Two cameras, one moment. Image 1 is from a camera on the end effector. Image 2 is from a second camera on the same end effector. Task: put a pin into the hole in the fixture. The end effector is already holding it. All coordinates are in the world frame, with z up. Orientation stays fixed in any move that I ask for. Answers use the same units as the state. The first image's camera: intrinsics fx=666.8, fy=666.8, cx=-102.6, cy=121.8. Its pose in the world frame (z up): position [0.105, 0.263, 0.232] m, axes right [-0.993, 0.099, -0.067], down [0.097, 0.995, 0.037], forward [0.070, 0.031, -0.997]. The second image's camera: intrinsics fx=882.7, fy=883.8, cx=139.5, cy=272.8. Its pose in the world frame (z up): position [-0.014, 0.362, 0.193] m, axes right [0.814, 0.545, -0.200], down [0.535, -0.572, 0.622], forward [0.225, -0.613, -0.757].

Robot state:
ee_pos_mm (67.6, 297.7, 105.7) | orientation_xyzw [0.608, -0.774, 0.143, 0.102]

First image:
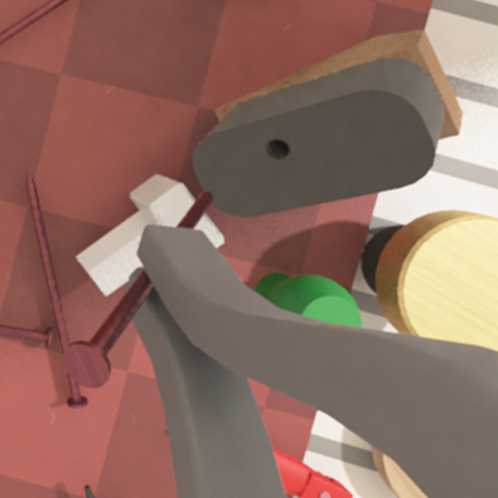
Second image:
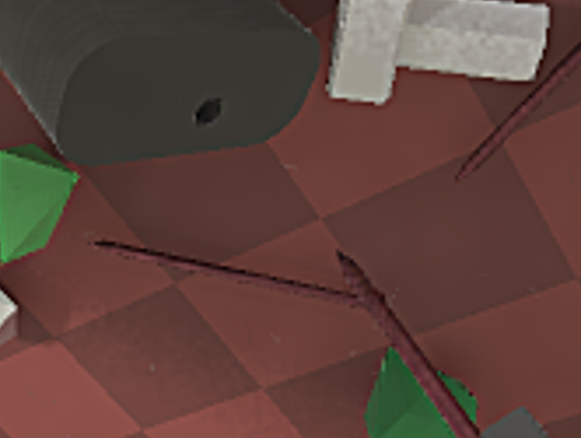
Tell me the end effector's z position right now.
105.7
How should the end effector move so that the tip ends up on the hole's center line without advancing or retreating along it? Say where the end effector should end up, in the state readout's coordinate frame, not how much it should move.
(62.8, 300.0, 109.0)
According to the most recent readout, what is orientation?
[0.608, -0.774, 0.143, 0.102]
